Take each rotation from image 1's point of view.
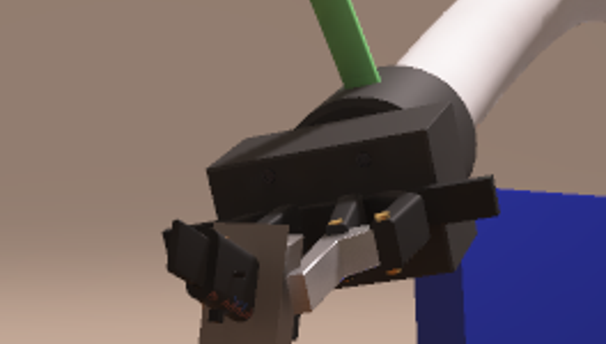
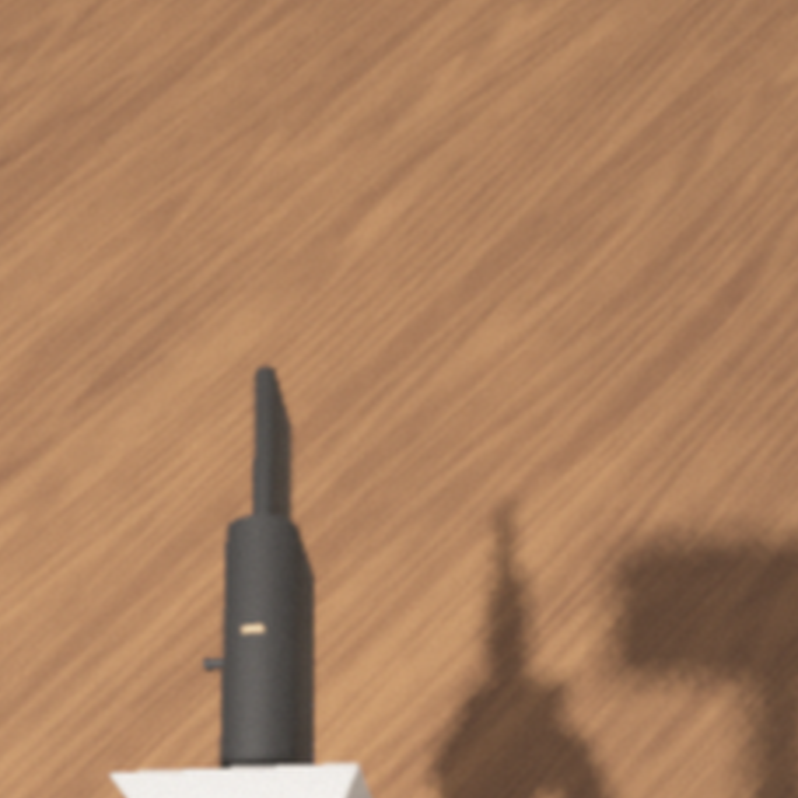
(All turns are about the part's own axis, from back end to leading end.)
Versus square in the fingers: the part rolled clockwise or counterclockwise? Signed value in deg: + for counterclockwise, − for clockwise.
-10
